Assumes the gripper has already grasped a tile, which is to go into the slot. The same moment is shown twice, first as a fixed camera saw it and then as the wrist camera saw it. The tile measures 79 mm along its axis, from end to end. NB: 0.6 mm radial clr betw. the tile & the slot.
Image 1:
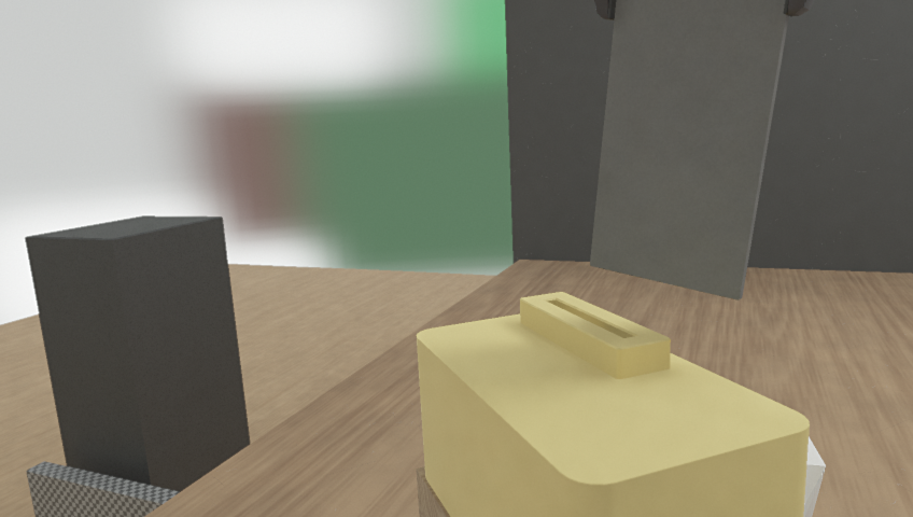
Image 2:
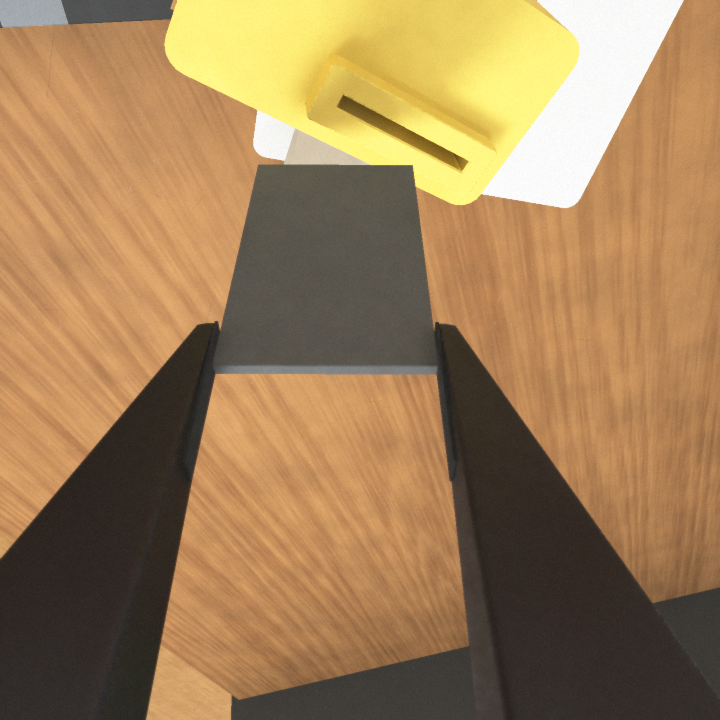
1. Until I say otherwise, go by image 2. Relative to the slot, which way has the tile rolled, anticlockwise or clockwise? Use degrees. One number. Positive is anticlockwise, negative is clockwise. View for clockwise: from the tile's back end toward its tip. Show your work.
Across its tip, its midline runs from (258, 168) to (412, 169)
Matched to the slot, that would run from (264, 132) to (400, 202)
So it's rolled about 29° anticlockwise
Answer: 29
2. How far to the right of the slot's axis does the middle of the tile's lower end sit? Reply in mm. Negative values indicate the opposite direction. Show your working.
Tip at (335, 168), slot at (406, 135)
Gap along the axis ≈ 12.7 mm
Pushed straight in, it lands at (332, 148)
Its miss has a component of 74.6 px to the left
Scale that way ≈ 3.41 px/mm
Offset = 74.6 / 3.41 = 21.9 mm
Answer: -21.9
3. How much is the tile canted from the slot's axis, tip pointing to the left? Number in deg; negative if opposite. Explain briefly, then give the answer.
Tip at (335, 168)
50 mm back along its center line: (330, 277)
If it were straight, that would be at (354, 274)
The difference has a component of 24.3 px to the left
At about 4.43 px/mm, that's 24.3 / 4.43 = 5.5 mm
Its back end leans asin(5.5 / 50) = 6° that way, so its tip points to the right
Answer: -6
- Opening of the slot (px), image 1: (586, 315)
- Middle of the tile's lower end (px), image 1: (660, 281)
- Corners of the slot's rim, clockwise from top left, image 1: (545, 299), (555, 298), (636, 335), (624, 337)
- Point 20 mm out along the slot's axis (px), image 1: (585, 250)
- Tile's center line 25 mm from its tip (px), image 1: (672, 192)
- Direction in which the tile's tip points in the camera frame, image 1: [-0.04, 0.96, 0.26]
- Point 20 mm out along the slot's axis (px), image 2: (418, 168)
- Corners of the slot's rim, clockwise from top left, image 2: (343, 95), (469, 161), (462, 172), (336, 107)
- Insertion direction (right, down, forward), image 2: [-0.11, -0.69, 0.71]
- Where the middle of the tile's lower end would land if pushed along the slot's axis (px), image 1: (660, 324)
